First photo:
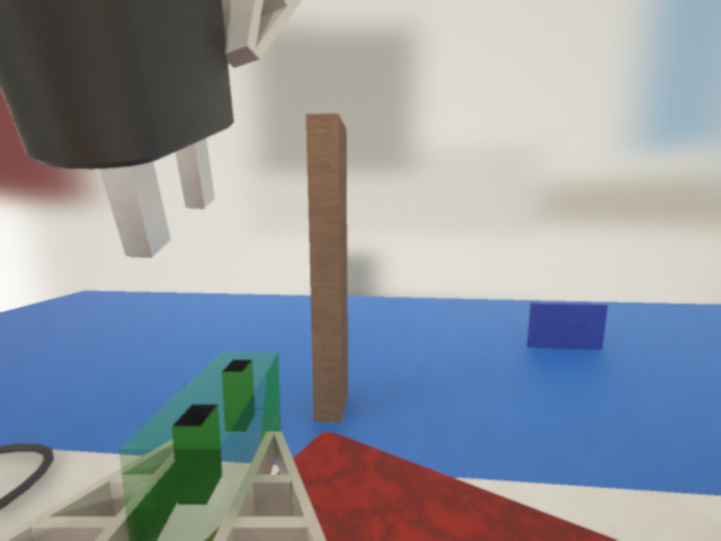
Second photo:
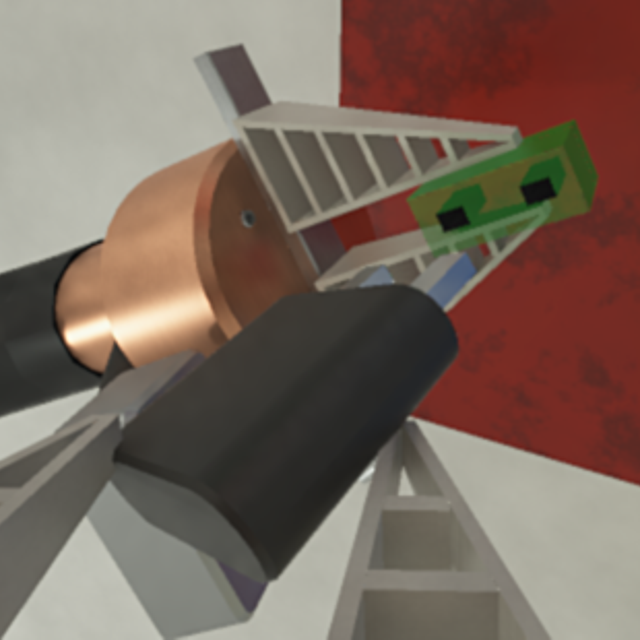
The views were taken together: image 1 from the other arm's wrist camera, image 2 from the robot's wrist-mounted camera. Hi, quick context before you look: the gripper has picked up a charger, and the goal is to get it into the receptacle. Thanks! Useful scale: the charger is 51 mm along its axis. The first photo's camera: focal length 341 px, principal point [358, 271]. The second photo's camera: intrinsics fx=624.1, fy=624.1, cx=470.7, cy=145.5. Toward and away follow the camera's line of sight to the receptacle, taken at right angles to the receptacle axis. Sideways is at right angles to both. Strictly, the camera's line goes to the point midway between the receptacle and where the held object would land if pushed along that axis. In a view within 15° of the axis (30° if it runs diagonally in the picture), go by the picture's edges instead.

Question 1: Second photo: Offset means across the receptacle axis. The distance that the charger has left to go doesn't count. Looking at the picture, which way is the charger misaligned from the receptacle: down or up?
Up
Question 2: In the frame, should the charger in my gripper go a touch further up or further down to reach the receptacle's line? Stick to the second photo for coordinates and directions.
down
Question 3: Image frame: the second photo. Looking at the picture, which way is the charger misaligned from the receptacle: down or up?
Up
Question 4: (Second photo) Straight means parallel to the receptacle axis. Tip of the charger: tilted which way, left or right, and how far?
17.8° to the right
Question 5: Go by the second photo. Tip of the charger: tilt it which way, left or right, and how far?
17.8° to the left
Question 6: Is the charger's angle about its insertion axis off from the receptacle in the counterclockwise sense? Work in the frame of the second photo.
Yes.
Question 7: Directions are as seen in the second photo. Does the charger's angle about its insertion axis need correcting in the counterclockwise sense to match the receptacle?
No.
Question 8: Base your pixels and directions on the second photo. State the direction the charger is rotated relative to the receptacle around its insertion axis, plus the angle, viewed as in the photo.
counterclockwise, 2.2°
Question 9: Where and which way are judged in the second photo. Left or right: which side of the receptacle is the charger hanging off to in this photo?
left
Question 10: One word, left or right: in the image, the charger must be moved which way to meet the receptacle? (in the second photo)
right
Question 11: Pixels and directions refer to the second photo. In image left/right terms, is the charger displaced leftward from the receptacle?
Yes
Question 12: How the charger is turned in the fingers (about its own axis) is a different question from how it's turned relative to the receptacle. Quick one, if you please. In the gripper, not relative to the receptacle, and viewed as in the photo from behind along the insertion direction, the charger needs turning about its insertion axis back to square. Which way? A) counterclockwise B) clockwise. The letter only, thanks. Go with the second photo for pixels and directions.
B
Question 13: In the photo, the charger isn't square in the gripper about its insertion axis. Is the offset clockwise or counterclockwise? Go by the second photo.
Counterclockwise
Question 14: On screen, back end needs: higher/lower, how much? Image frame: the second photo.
Higher, 12.6°
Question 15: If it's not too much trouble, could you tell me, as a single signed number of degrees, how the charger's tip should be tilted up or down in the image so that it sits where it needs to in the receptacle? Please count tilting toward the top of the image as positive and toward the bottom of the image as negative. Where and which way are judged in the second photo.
-12.6°
